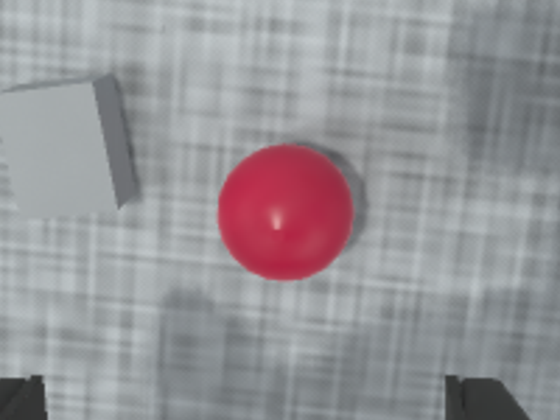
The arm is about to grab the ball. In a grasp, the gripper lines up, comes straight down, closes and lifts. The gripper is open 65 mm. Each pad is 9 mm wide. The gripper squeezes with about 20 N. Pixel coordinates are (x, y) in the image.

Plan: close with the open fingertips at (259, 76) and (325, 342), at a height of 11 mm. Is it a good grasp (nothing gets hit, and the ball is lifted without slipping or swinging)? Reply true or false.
true
